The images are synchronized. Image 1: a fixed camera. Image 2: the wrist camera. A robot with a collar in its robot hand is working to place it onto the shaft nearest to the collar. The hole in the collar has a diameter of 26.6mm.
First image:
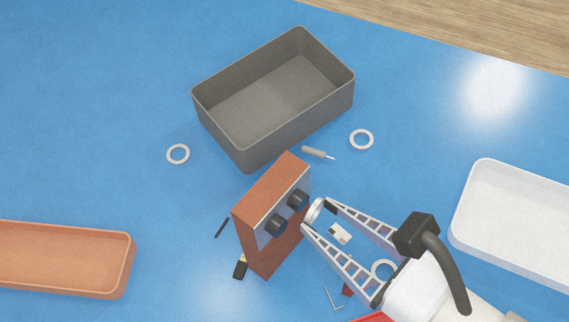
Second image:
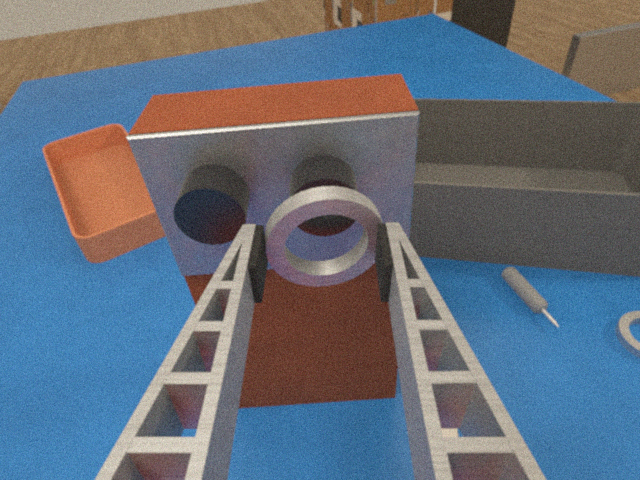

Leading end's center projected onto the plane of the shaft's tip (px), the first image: (302, 204)
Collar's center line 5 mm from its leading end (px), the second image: (325, 243)

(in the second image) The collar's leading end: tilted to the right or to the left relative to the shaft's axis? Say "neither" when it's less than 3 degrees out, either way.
Left

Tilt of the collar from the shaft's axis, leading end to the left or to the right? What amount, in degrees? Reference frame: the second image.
Left, 6 degrees

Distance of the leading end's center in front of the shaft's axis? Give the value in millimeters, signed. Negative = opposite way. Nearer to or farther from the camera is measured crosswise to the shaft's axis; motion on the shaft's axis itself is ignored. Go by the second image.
-0.1
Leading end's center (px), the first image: (311, 210)
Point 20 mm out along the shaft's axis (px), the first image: (317, 213)
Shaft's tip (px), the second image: (324, 209)
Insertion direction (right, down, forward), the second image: [-0.03, -0.65, 0.76]

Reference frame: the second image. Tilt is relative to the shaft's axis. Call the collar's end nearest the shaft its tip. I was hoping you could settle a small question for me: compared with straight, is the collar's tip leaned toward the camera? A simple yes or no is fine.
Yes

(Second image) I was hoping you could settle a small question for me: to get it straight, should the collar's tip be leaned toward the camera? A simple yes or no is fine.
No
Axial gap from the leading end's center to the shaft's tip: 12.6 mm
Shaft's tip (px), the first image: (303, 204)
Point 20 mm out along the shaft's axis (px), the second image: (327, 247)
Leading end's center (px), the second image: (323, 232)
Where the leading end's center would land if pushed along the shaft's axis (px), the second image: (322, 209)

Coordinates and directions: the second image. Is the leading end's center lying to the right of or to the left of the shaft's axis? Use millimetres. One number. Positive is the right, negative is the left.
-0.9

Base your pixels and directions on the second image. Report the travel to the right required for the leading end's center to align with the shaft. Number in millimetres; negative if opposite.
0.9

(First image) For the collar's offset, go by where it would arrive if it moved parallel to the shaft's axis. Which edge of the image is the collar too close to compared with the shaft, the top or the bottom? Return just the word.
bottom

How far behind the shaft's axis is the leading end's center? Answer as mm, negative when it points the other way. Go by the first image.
-0.2
